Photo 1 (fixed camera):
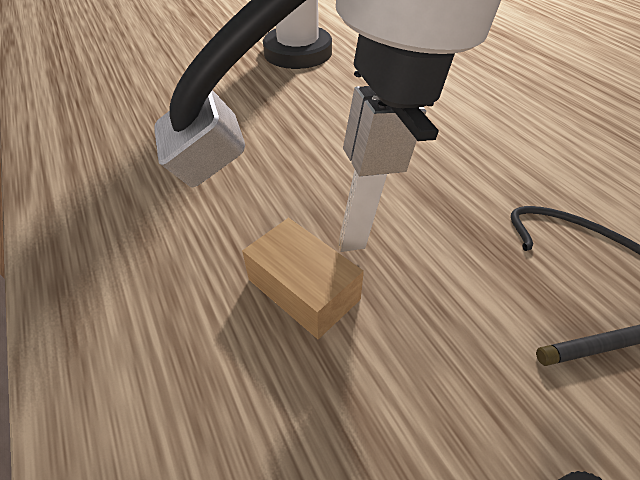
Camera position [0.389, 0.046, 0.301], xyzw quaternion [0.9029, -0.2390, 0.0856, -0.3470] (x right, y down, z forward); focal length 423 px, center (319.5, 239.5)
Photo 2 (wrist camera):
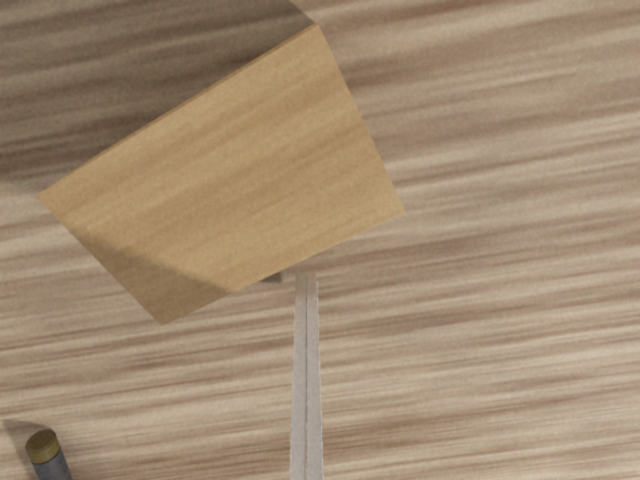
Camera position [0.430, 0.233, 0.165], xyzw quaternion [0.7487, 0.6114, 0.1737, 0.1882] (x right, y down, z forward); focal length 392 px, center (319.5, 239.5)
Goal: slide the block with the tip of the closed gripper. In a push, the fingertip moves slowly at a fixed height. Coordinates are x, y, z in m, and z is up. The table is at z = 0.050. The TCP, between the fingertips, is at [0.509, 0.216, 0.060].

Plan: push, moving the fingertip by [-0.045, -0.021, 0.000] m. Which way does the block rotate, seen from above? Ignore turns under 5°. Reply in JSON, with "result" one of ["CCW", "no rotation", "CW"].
{"result": "CW"}
